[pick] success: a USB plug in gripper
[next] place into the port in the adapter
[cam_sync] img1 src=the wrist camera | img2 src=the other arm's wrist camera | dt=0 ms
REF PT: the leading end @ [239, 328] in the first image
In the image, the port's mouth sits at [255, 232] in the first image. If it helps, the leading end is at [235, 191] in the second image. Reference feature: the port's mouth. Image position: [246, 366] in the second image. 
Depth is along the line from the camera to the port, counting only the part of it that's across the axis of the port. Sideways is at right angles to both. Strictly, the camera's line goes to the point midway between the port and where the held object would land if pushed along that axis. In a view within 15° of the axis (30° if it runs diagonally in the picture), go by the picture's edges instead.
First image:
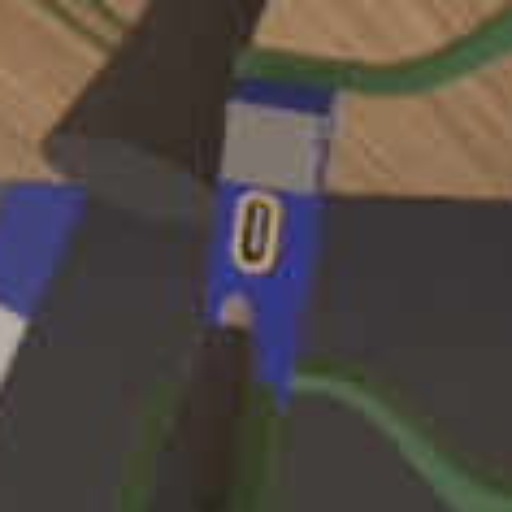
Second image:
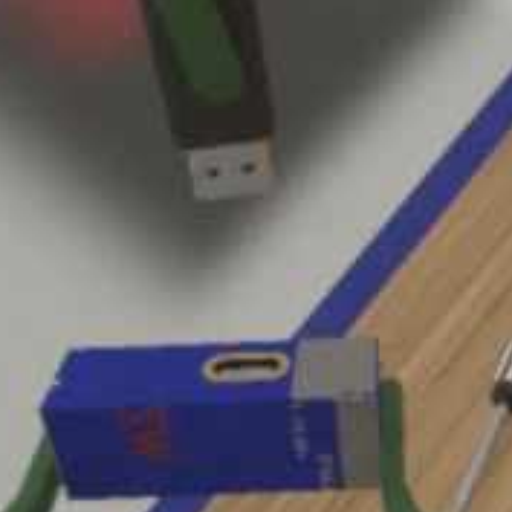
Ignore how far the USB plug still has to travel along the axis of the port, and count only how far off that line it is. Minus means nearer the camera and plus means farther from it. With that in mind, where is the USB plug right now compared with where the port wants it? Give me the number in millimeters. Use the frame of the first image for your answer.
-3.1 mm
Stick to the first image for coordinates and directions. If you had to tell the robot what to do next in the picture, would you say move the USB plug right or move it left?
I'd say move it left.
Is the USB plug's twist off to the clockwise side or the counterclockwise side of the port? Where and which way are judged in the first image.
counterclockwise
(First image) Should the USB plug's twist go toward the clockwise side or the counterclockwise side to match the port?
clockwise
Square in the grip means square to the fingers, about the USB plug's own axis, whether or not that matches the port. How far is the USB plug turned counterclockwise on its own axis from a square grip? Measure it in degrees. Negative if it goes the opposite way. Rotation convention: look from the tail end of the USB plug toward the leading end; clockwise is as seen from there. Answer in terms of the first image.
-3
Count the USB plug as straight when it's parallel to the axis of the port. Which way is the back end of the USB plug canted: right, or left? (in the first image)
It's canted right.
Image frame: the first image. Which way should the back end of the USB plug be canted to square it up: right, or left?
It should be canted left.
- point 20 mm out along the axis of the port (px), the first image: [224, 313]
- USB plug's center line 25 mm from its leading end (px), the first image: [193, 486]
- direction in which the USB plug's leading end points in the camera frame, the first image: [-0.03, -0.39, 0.92]
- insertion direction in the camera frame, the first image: [-0.01, -0.36, 0.93]
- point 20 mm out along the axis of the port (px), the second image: [224, 233]
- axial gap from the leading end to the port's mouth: 27.0 mm
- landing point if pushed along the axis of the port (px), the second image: [264, 379]
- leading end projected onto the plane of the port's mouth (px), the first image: [279, 216]
